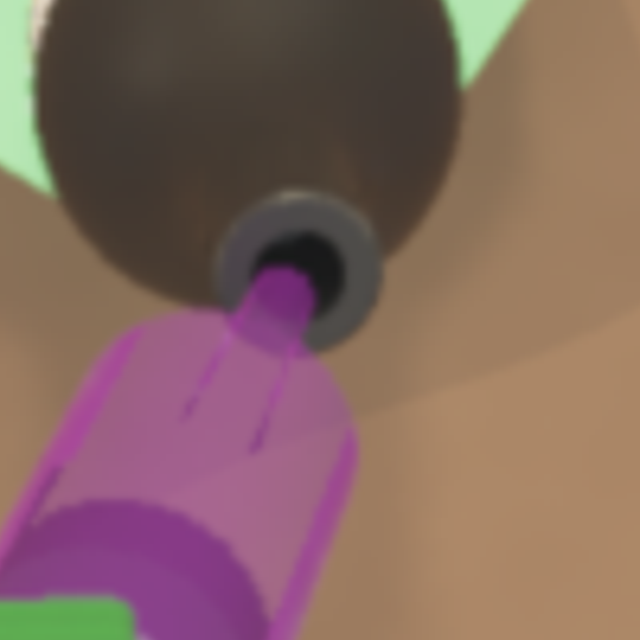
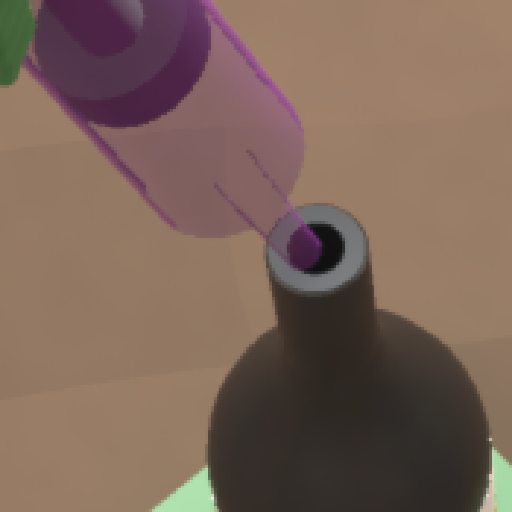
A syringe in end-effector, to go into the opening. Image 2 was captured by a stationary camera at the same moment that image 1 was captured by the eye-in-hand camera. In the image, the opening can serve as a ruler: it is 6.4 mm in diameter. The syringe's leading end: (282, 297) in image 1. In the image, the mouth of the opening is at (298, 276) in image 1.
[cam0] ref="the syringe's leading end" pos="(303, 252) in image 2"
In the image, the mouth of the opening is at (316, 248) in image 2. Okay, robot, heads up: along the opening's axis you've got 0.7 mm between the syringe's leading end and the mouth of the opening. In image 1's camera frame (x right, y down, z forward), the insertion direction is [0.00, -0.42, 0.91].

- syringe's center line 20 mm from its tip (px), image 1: (224, 423)
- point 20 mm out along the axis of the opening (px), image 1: (324, 367)
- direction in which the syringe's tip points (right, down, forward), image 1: [0.25, -0.51, 0.82]
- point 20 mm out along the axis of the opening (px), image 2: (301, 156)
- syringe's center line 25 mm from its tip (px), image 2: (218, 151)
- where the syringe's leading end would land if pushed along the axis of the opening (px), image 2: (303, 255)
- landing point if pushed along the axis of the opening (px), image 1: (281, 294)
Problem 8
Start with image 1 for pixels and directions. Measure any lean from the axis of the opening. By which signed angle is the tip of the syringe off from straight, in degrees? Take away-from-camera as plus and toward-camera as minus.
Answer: -2°
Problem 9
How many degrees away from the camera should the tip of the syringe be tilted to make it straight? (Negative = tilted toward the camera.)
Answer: 2°
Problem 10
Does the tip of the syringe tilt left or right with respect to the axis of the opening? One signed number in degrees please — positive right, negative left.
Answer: 16
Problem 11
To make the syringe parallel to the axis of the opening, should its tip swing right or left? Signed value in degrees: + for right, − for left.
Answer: -16
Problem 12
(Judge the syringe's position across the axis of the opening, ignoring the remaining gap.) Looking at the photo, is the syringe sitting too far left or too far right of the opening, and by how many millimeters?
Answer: Too far left, 1.4 mm
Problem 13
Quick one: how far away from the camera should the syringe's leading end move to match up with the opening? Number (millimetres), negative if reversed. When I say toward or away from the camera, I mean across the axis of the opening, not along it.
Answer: -0.8
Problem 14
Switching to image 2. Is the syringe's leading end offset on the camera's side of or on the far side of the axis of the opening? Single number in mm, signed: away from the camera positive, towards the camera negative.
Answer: -0.6
